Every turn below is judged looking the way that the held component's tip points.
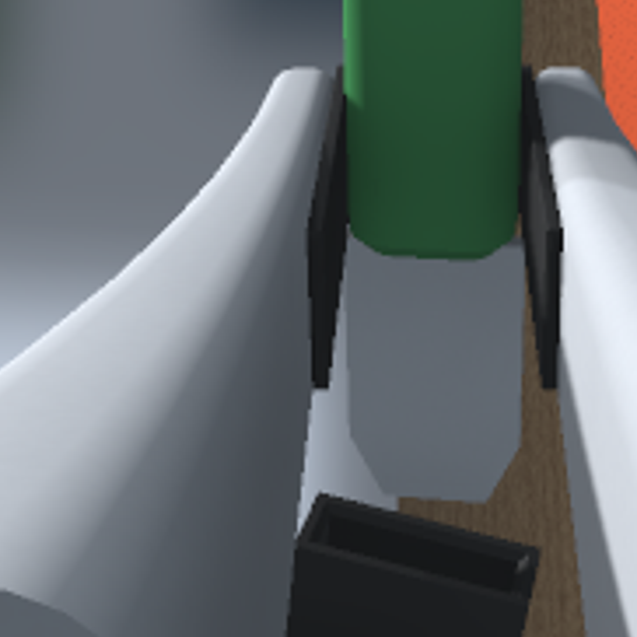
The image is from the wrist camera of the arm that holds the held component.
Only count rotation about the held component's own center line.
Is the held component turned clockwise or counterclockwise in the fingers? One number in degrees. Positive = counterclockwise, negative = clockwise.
-7.3
